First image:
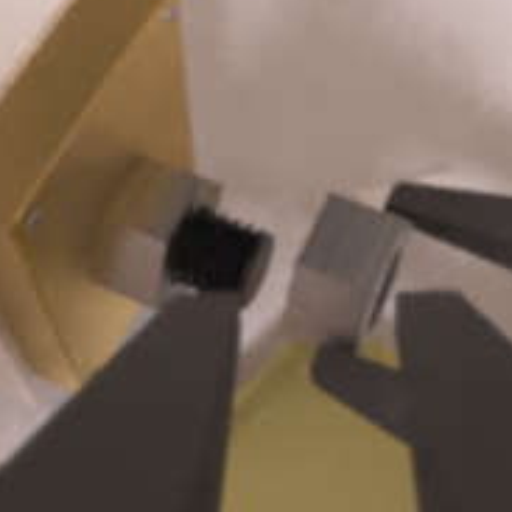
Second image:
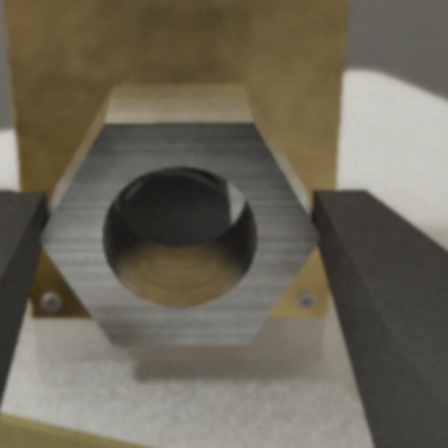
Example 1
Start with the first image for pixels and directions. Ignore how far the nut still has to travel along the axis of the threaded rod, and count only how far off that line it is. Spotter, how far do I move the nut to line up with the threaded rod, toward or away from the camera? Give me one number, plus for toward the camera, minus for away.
-11 mm
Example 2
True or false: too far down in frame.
False
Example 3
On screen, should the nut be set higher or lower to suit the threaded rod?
lower
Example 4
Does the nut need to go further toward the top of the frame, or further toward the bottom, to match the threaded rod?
Further toward the bottom
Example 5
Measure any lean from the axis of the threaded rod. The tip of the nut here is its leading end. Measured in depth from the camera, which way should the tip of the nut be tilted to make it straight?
Toward the camera
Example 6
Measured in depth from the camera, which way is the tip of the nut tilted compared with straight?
Away from the camera
